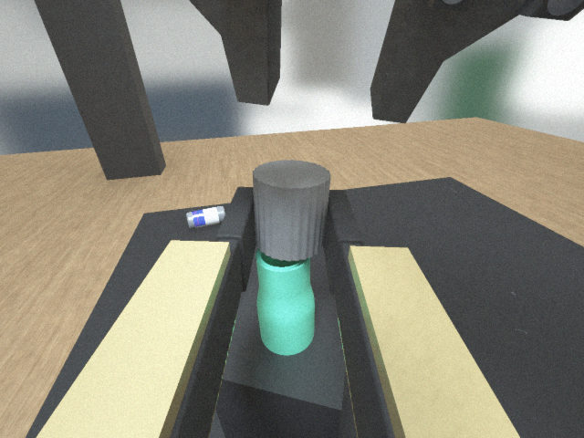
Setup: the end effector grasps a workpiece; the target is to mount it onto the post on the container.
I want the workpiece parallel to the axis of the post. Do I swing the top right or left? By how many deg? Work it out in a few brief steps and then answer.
Leading end at (289, 239)
30 mm back along its center line: (291, 177)
If it were straight, that would be at (287, 177)
The difference has a component of 4.5 px right
At about 2.53 px/mm, that's 4.5 / 2.53 = 1.8 mm
Its top leans asin(1.8 / 30) = 3° that way, so its leading end points left
Answer: left, 3°
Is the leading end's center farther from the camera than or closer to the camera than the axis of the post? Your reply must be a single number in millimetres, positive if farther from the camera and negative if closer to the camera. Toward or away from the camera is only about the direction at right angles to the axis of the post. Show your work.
Leading end at (289, 239), post at (282, 252)
Gap along the axis ≈ 5.5 mm
Pushed straight on, it lands at (290, 249)
Its miss has a component of 2.8 px farther from the camera
Scale that way ≈ 1.33 px/mm
Offset = 2.8 / 1.33 = 2.1 mm
Answer: 2.1
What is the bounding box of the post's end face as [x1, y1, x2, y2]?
[256, 237, 309, 269]
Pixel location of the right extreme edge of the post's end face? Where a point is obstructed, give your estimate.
(308, 251)
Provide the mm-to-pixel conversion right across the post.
2.2
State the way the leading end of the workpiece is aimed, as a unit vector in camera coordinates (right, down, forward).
[-0.03, 0.86, 0.51]
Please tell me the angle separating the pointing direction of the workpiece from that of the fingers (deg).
90°
